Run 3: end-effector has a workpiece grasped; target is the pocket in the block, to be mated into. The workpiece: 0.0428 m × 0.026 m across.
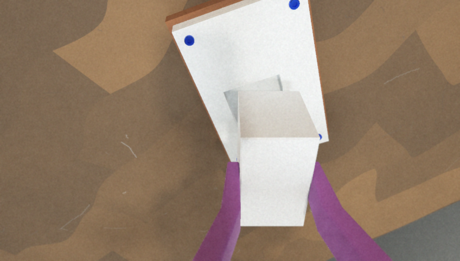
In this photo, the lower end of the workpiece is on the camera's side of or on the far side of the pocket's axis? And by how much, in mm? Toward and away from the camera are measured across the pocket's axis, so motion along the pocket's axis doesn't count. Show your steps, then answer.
Leading end at x=265, y=132, pocket at x=262, y=118
Gap along the axis ≈ 16.1 mm
Pushed straight in, it lands at x=260, y=112
Its miss has a component of 6.7 px towards the camera
Scale that way ≈ 1.55 px/mm
Offset = 6.7 / 1.55 = 4.3 mm
Answer: 4.3 mm to the camera's side

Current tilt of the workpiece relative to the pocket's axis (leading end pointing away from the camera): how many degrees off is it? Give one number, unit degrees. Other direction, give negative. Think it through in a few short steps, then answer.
Leading end at x=265, y=132
30 mm back along its center line: x=273, y=175
If it were straight, that would be at x=278, y=181
The difference has a component of 6.8 px towards the camera
At about 1.71 px/mm, that's 6.8 / 1.71 = 4.0 mm
Its back end leans asin(4.0 / 30) = 8° that way, so its leading end points away from the camera
Answer: +8

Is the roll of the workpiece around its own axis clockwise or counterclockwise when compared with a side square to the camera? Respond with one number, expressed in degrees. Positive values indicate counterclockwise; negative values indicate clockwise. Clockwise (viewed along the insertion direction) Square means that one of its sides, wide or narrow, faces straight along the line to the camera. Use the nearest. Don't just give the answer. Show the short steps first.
Across its leading end, its midline runs from x=238, y=132 to x=292, y=132
Square to the camera, that would run from x=239, y=137 to x=292, y=127
So it's rolled about 12° clockwise
Answer: -12

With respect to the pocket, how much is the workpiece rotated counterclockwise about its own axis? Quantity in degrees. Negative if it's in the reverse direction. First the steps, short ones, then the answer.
Across its leading end, its midline runs from x=238, y=132 to x=292, y=132
Matched to the pocket, that would run from x=239, y=139 to x=291, y=125
So it's rolled about 18° clockwise
Answer: -18
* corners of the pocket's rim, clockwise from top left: x=223, y=92, x=279, y=74, x=296, y=141, x=248, y=155
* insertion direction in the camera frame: [-0.08, -0.63, 0.77]
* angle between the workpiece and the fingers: 0°
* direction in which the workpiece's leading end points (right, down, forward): [0.00, -0.54, 0.84]
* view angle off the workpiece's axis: 34°
